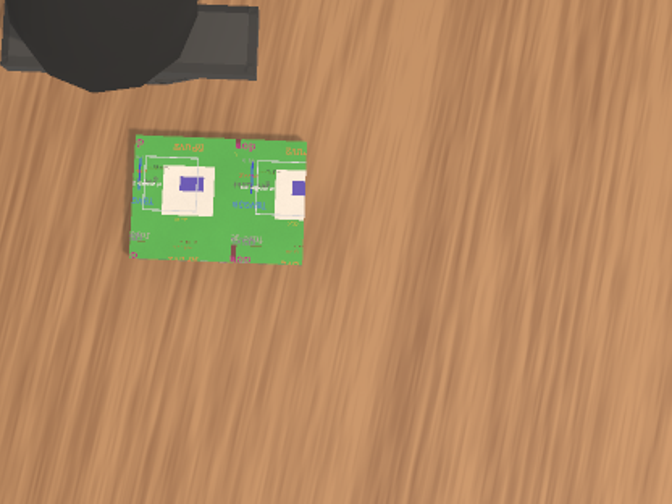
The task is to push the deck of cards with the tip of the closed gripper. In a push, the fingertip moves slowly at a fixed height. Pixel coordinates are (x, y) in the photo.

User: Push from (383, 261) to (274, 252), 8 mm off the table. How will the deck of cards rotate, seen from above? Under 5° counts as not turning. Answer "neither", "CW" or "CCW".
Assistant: CW
